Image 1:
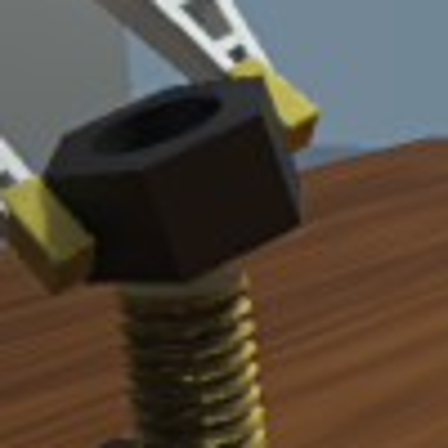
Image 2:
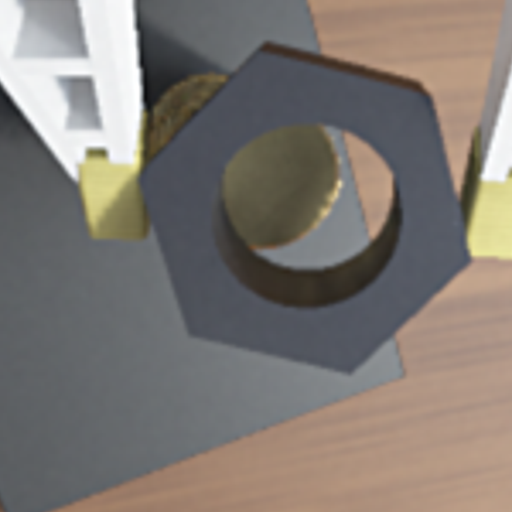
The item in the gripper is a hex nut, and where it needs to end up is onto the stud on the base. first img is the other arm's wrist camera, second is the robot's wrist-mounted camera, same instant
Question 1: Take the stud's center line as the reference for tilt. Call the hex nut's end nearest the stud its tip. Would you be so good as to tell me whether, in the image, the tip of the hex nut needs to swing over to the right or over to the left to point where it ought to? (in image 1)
It needs to swing 13° over to the left.

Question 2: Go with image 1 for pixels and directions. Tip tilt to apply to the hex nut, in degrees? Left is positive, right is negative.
+13°

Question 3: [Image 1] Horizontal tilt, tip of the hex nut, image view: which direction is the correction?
Left

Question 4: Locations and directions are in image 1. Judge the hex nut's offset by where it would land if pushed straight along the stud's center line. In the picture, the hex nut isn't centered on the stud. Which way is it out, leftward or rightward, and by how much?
Rightward, 3.4 mm

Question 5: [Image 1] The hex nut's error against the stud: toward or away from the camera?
Away

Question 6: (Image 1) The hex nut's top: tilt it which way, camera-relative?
Away from the camera.

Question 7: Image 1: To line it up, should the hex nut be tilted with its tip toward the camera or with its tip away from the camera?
Tilt it 10° with its tip toward the camera.

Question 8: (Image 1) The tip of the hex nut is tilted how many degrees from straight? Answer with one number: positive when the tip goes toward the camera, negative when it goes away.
-10°
